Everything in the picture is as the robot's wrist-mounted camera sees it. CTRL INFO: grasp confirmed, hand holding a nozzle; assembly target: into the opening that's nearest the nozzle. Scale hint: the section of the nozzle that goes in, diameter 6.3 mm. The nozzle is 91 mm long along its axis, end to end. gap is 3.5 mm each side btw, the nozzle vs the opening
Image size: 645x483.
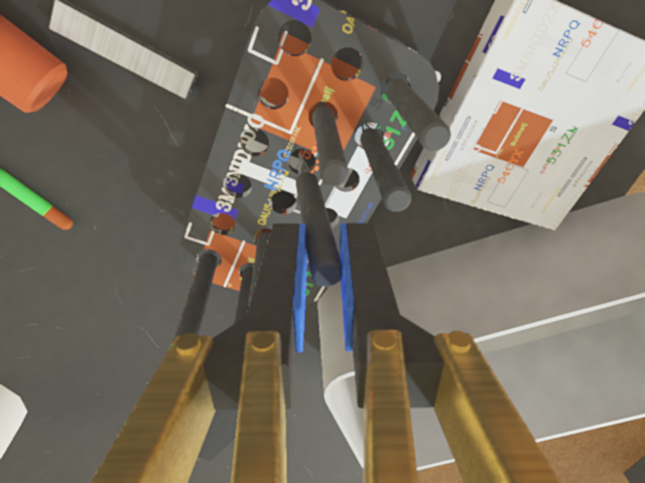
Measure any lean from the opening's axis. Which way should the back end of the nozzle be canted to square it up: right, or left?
It should be canted left.
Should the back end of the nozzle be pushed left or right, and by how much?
Left, 4.1°
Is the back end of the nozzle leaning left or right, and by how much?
Right, 4.1°
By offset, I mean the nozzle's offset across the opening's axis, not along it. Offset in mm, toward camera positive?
3.8 mm
